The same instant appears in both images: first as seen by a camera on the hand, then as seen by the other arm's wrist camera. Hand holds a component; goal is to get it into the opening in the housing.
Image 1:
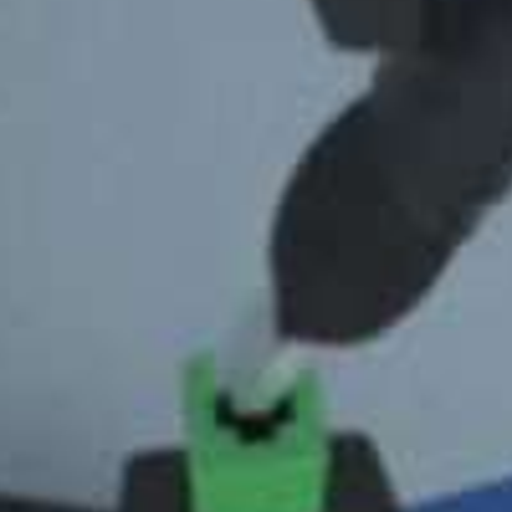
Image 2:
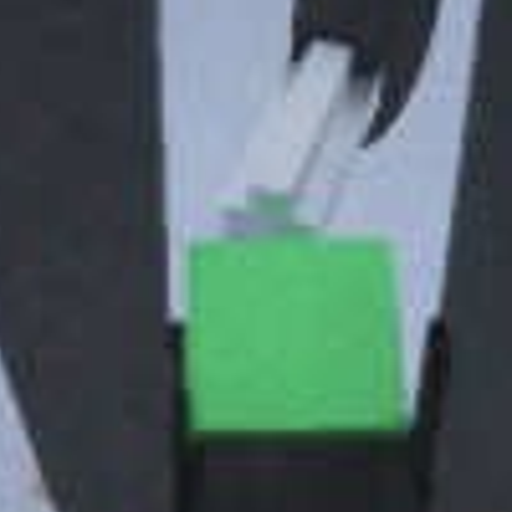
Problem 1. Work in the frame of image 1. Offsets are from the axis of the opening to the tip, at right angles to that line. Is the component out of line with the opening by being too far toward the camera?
Yes

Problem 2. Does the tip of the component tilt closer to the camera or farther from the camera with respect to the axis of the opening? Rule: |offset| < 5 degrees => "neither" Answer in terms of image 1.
neither

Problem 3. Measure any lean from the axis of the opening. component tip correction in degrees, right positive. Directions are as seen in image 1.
20

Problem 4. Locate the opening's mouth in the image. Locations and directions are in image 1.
[254, 407]

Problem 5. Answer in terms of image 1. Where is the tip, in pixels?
[245, 380]

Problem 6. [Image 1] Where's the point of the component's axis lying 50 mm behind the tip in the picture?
[484, 67]

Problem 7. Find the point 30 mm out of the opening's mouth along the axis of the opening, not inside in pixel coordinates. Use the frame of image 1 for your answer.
[256, 249]

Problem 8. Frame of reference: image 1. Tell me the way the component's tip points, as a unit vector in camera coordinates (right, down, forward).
[-0.47, 0.44, 0.77]

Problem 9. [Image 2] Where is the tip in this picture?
[267, 232]

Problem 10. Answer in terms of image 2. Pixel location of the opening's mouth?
[284, 317]

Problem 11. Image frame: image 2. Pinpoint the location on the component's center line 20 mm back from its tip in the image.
[344, 57]

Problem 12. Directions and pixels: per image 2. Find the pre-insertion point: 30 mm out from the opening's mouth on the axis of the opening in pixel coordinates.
[269, 43]

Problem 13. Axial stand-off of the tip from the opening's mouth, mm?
8 mm

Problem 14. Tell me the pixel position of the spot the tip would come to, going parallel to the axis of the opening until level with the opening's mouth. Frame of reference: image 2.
[271, 308]

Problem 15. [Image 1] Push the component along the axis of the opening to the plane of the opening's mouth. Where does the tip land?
[245, 415]

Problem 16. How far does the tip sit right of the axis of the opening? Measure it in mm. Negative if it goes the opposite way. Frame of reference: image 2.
-1

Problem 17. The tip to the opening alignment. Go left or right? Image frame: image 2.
Right
